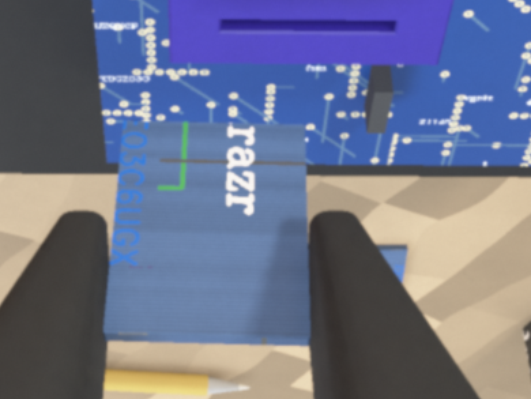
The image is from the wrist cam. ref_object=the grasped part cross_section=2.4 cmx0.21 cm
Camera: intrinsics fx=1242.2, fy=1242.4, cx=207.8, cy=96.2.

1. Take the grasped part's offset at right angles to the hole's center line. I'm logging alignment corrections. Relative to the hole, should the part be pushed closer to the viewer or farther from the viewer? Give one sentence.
It should be pushed closer to the viewer.
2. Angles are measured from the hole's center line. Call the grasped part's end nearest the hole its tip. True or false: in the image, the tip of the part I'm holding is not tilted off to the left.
True
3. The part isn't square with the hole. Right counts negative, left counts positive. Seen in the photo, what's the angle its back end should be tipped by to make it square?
-2°
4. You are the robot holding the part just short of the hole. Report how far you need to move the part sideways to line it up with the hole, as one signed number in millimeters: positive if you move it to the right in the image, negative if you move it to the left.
+13.3 mm
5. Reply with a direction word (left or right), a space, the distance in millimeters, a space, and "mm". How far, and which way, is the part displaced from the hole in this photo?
left 13.3 mm
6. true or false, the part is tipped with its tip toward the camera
false
